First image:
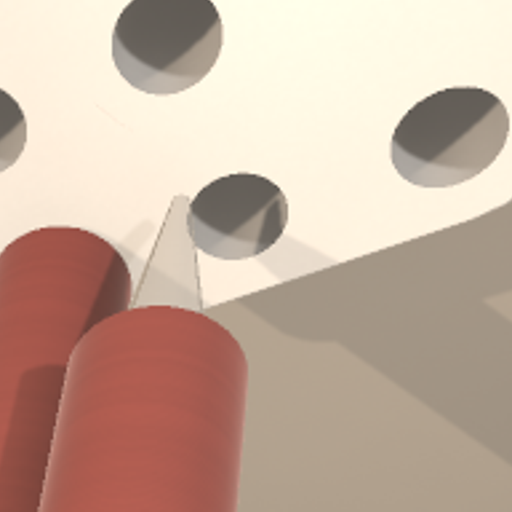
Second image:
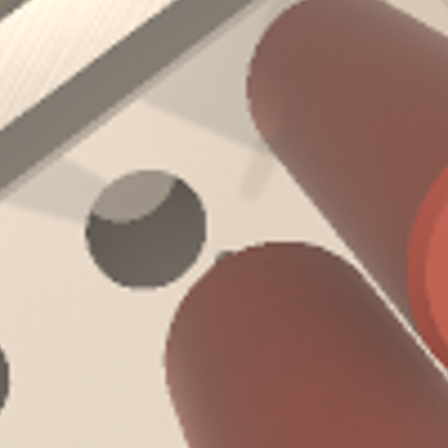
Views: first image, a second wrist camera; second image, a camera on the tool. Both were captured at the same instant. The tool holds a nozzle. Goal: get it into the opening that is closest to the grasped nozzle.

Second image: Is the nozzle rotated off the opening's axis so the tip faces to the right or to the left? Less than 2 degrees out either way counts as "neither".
neither
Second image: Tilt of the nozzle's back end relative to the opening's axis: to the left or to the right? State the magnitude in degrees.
1 degree right
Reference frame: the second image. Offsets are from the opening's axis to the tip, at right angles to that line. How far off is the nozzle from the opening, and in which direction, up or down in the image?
2.7 mm down
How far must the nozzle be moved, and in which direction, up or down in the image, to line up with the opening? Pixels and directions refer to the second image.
2.7 mm up
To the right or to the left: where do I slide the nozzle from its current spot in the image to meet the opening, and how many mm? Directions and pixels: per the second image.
To the left, 7.2 mm
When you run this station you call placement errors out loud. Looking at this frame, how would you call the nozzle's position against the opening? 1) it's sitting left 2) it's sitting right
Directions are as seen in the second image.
2
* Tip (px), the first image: [181, 202]
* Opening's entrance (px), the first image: [236, 218]
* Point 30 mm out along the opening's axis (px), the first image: [221, 395]
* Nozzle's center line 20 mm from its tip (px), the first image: [164, 316]
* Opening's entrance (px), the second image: [146, 229]
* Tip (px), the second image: [226, 261]
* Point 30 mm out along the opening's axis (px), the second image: [180, 314]
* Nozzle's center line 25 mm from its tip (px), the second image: [268, 336]
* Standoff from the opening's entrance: 3.0 mm
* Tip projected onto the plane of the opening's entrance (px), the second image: [222, 253]
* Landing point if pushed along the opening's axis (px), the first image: [183, 186]
